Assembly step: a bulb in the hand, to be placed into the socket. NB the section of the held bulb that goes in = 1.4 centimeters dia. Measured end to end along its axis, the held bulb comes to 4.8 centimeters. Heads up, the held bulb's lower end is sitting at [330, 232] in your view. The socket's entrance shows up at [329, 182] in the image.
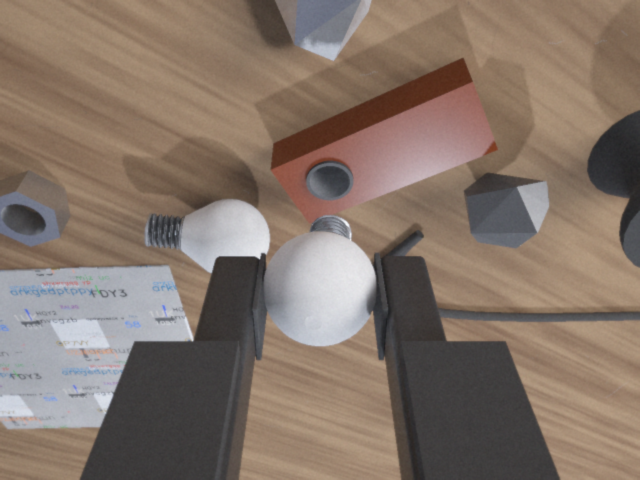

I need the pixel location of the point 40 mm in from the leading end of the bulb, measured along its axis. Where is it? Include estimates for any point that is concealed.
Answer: [316, 304]

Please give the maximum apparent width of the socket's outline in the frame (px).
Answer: 40 px

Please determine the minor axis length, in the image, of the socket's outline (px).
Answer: 32 px

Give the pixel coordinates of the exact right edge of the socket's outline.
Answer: [350, 181]

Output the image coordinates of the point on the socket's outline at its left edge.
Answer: [309, 182]

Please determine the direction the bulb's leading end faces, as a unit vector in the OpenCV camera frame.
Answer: [0.11, -0.49, 0.86]

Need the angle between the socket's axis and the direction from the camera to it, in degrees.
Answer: 38°

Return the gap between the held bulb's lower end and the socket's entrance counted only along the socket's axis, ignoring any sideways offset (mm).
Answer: 27 mm

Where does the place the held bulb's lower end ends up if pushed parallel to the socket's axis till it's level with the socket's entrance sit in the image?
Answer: [329, 182]

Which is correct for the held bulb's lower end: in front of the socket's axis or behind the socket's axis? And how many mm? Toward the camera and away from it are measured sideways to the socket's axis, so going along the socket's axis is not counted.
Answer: 0 mm

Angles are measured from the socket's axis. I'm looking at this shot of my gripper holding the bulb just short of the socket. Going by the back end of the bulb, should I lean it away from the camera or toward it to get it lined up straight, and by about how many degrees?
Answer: Away from the camera, 14°

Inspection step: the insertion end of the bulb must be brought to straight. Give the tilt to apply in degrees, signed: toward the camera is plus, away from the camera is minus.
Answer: 14°

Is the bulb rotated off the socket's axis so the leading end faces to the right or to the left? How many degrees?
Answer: right, 6°

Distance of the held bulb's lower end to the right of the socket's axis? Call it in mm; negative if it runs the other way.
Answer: 0
